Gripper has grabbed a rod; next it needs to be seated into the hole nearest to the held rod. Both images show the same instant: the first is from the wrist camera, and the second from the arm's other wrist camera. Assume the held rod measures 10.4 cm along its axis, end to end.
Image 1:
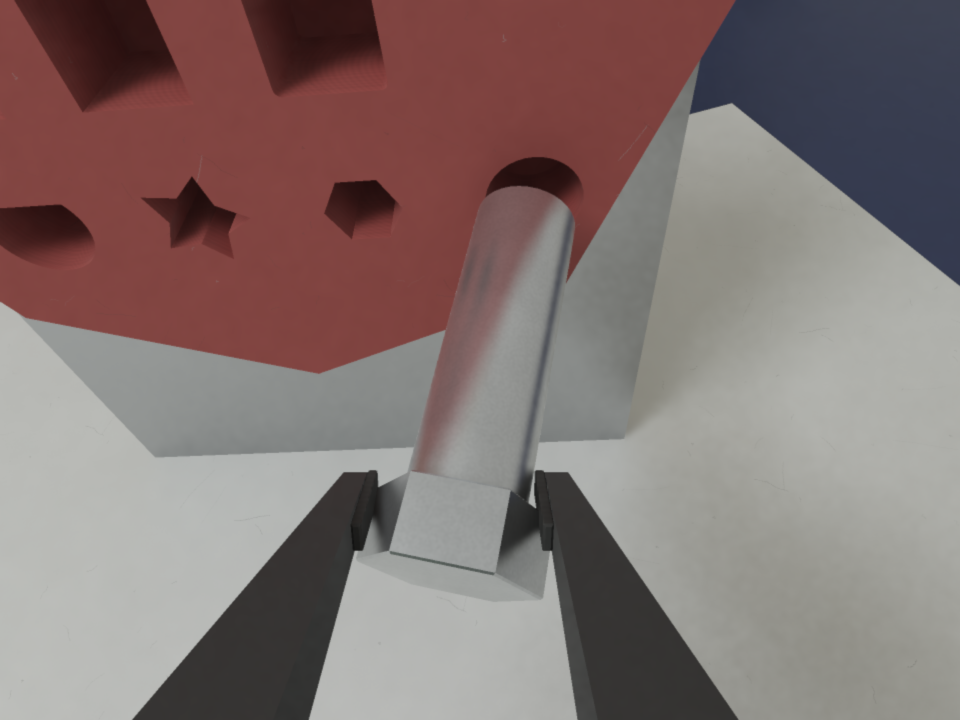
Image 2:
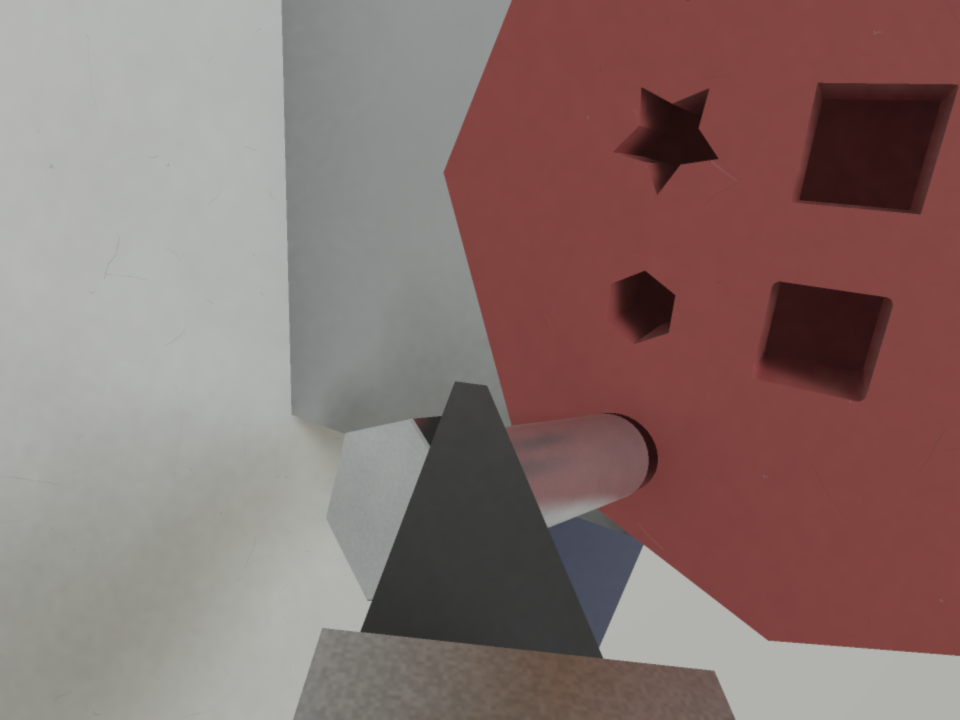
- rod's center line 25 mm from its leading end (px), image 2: [572, 465]

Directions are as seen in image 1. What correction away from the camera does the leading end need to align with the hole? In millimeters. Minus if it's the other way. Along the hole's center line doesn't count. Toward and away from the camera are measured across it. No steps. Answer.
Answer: +0.4
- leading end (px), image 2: [607, 456]
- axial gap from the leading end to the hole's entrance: 11.0 mm
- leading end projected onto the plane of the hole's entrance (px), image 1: [524, 200]

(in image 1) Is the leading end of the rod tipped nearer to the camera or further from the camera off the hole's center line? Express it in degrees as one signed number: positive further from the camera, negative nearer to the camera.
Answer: -9

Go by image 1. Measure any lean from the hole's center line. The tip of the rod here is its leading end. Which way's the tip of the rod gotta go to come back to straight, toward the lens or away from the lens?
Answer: Away
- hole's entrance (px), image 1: [534, 200]
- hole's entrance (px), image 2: [615, 453]

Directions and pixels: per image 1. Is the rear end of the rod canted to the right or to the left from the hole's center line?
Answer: left

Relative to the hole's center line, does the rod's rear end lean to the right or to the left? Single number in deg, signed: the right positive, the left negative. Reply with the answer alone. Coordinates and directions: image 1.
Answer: -13
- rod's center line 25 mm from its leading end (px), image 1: [511, 290]
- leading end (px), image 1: [525, 222]
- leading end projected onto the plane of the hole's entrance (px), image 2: [617, 445]

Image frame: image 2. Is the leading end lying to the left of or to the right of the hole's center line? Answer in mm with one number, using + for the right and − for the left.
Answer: +0.5
